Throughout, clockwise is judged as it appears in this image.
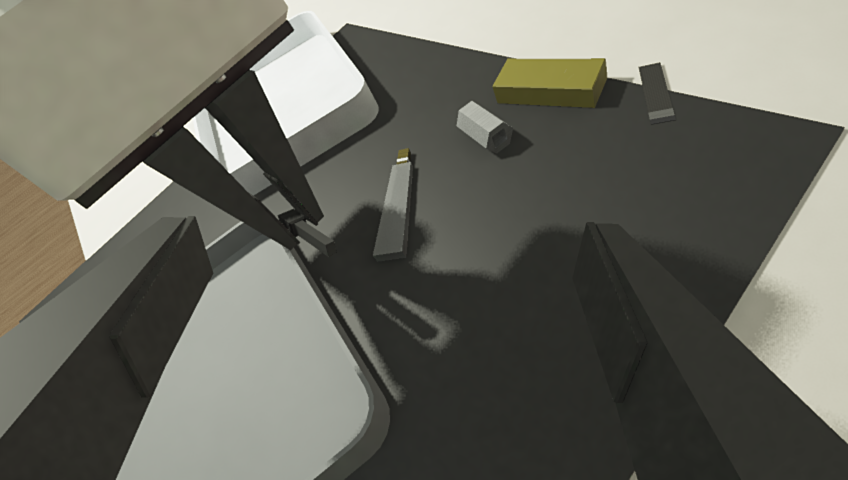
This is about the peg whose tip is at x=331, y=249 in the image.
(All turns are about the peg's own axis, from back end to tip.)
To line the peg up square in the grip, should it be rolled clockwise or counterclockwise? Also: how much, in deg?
24 deg counterclockwise
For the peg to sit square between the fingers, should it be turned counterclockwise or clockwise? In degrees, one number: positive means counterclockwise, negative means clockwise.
24
